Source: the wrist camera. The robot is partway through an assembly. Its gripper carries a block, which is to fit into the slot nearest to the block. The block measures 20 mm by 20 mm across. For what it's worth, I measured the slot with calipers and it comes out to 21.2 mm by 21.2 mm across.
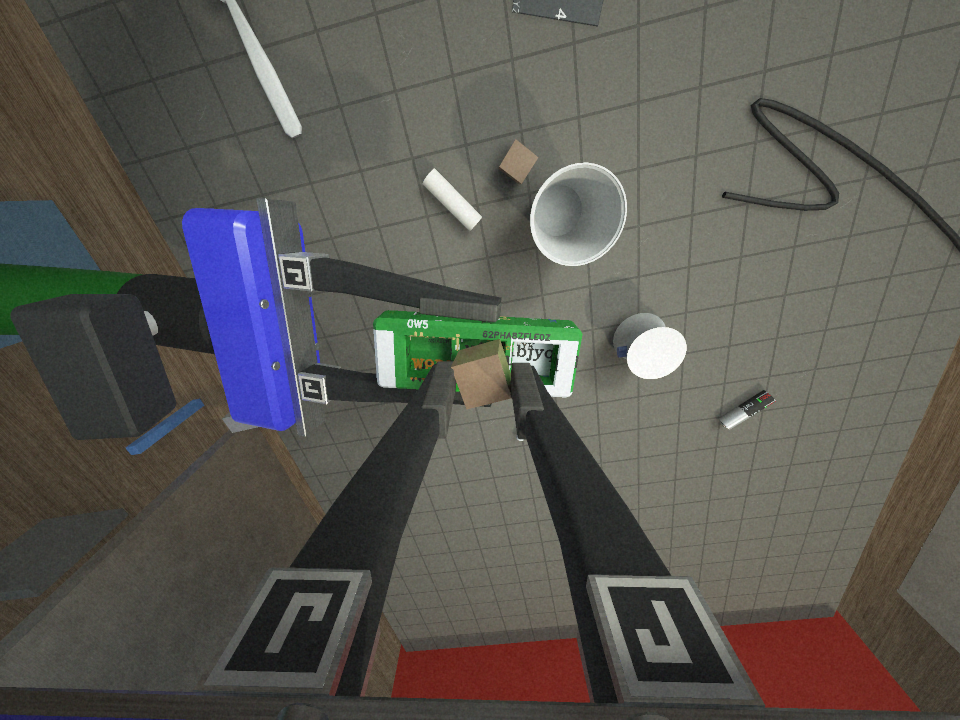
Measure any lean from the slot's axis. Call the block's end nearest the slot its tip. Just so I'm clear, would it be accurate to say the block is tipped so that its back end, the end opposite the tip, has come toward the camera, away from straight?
Yes
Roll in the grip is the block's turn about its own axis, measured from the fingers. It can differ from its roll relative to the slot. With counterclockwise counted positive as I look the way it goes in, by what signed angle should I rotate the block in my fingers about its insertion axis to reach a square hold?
-18°
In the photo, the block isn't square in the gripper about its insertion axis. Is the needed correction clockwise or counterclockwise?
Clockwise
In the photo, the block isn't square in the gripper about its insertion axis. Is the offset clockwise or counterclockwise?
Counterclockwise
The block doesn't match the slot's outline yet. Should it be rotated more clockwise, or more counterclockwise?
It should be rotated more clockwise.
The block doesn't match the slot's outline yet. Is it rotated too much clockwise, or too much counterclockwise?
It's rotated too much counterclockwise.
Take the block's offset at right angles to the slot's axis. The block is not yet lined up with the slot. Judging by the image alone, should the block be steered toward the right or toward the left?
Toward the left
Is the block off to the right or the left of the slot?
It's off to the right.
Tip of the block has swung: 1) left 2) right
2
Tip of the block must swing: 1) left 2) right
1
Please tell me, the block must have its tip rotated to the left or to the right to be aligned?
To the left.
